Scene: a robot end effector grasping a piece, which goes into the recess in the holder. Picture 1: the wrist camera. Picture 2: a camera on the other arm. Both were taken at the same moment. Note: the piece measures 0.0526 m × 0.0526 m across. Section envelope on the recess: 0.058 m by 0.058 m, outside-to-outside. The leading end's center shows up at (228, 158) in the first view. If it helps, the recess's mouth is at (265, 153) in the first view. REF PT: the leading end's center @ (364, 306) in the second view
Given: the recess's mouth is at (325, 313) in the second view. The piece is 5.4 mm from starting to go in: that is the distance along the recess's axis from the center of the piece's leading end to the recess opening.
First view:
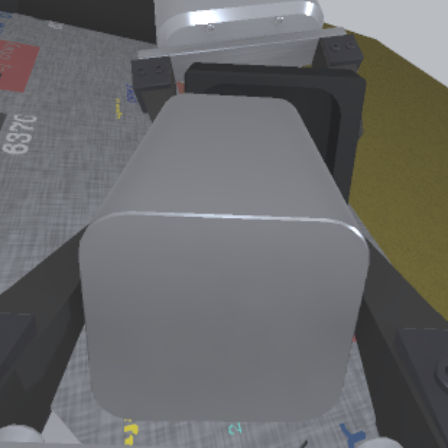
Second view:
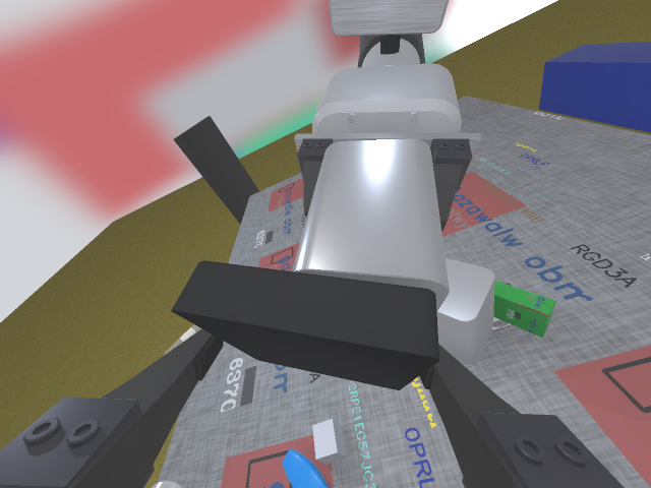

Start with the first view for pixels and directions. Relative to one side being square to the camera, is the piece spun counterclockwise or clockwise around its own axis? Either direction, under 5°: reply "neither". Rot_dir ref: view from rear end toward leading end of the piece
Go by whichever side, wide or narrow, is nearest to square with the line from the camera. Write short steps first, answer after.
Across its leading end, its midline runs from (161, 155) to (294, 161)
Square to the camera, that would run from (161, 157) to (294, 160)
So it's rolled about 1° clockwise
Answer: neither
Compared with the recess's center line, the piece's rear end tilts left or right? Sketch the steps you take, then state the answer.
Leading end at (228, 158)
50 mm back along its center line: (225, 248)
If it were straight, that would be at (218, 247)
The difference has a component of 6.6 px right
At about 3.88 px/mm, that's 6.6 / 3.88 = 1.7 mm
Its rear end leans asin(1.7 / 50) = 2° that way, so its leading end points left
Answer: right
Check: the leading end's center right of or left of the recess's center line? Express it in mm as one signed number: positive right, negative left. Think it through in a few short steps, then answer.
Leading end at (228, 158), recess at (265, 153)
Gap along the axis ≈ 5.4 mm
Pushed straight in, it lands at (229, 152)
Its miss has a component of 36.1 px left
Scale that way ≈ 2.43 px/mm
Offset = 36.1 / 2.43 = 14.9 mm
Answer: -14.9
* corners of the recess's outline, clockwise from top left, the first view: (194, 82), (344, 88), (327, 216), (194, 211)
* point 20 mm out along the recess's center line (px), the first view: (268, 178)
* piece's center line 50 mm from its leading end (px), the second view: (372, 212)
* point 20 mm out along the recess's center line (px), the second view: (334, 269)
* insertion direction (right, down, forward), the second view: [-0.20, 0.81, -0.55]
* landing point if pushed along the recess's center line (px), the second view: (363, 319)
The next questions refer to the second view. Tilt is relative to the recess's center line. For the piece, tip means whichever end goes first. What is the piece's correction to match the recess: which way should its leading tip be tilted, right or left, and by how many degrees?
Left, 2 degrees
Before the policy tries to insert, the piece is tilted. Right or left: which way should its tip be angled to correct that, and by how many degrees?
Left, 2 degrees
